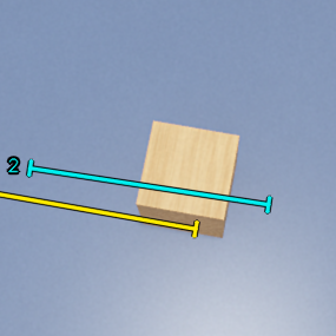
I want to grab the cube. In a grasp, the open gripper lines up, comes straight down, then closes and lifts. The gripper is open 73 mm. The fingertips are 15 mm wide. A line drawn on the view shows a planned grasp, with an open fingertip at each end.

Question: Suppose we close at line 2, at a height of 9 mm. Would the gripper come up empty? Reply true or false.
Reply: false
